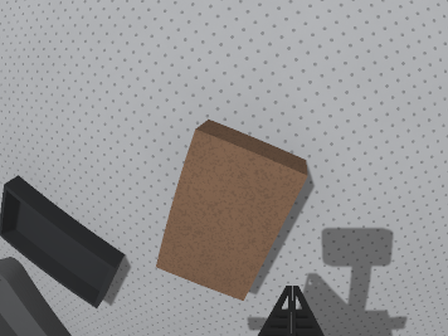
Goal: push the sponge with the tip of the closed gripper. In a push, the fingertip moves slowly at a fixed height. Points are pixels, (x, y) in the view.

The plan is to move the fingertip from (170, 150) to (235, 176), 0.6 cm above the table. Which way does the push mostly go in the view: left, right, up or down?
right

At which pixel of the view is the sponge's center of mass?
(225, 215)

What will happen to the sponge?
It slides, and turns clockwise by about 30° (seen from above).
